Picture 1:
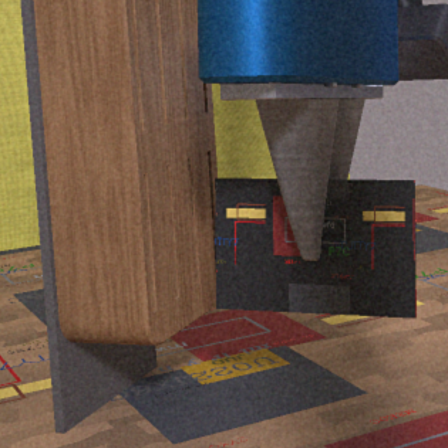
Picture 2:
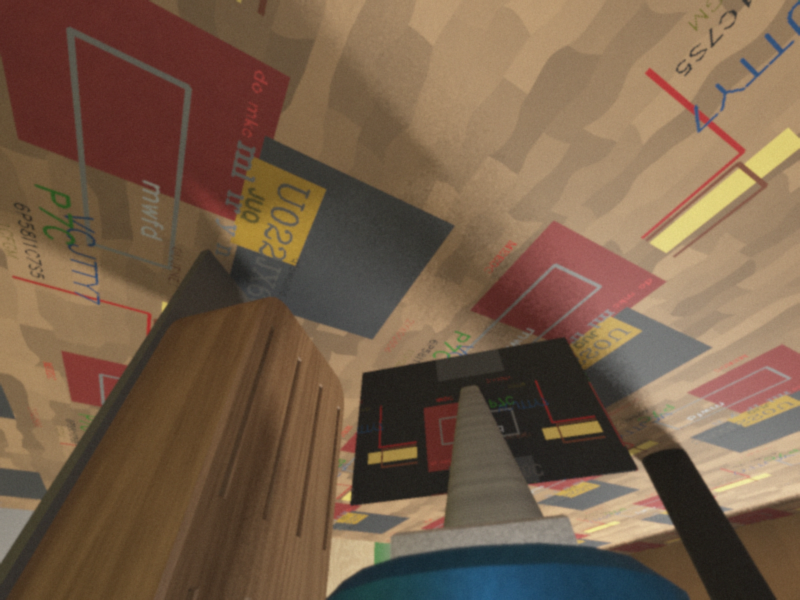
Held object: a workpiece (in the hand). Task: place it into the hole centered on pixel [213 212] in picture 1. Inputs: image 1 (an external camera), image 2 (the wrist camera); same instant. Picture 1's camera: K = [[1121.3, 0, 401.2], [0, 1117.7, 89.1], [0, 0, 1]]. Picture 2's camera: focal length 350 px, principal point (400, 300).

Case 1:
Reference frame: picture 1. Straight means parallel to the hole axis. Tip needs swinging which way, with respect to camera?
Toward the camera.

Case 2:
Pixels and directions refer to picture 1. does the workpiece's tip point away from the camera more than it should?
yes

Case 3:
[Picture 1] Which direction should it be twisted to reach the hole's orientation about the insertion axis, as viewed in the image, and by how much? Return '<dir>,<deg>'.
counterclockwise,6

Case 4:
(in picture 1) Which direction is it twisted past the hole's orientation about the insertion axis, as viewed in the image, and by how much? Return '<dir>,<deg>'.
clockwise,6

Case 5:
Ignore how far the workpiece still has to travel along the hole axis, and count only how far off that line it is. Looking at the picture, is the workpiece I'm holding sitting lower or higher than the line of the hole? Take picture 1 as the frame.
lower

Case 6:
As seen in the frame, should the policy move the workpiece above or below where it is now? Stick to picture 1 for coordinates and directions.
Above

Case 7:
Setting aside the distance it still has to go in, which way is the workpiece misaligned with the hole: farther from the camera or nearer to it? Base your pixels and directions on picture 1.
Nearer
